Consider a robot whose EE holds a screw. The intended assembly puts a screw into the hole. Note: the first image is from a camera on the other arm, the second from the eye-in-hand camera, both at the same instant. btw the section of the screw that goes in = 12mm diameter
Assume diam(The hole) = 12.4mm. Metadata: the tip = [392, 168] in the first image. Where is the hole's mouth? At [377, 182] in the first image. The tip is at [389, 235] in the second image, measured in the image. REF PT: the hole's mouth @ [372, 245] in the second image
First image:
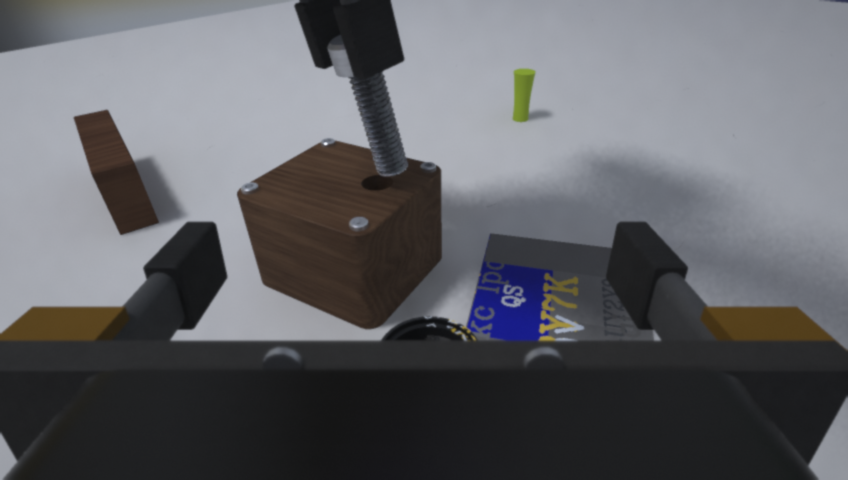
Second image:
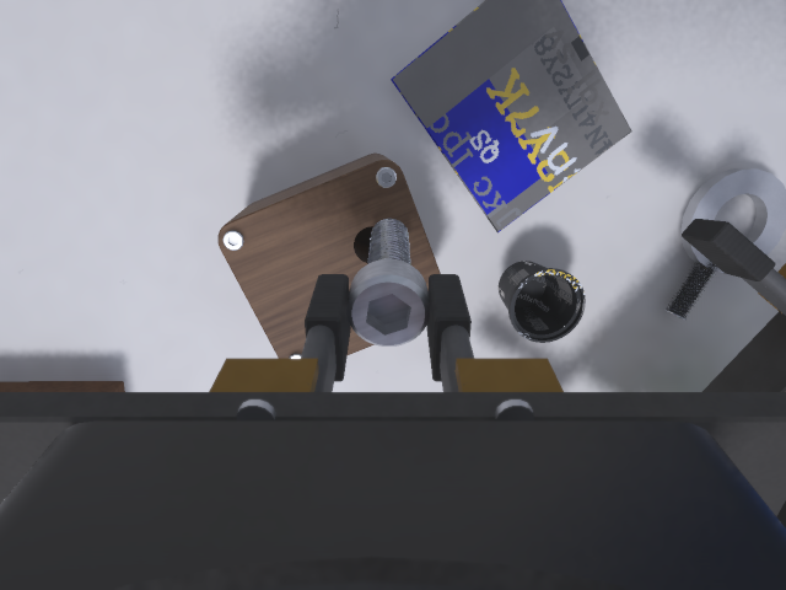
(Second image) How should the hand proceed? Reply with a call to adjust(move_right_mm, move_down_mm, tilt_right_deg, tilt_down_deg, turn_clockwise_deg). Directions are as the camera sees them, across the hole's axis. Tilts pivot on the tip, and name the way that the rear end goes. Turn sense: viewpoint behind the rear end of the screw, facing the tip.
adjust(-4.9, 4.4, 6, -9, 0)
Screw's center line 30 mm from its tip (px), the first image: [370, 91]
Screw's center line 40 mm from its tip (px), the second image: [388, 297]
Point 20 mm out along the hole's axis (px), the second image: [376, 261]
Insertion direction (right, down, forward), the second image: [-0.10, -0.32, 0.94]
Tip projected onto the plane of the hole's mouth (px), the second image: [387, 231]
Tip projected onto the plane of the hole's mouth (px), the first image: [394, 183]
